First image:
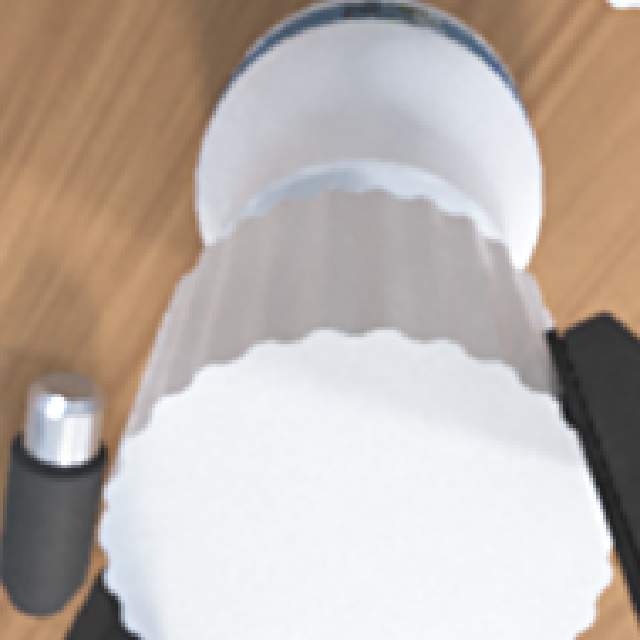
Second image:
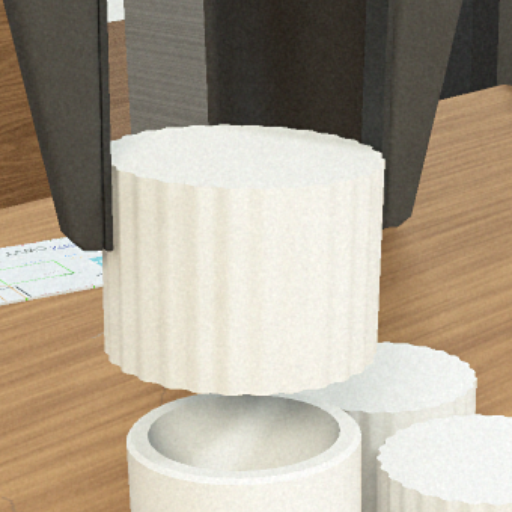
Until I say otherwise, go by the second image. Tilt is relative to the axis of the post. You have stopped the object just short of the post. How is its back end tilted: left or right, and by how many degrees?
Right, 2°
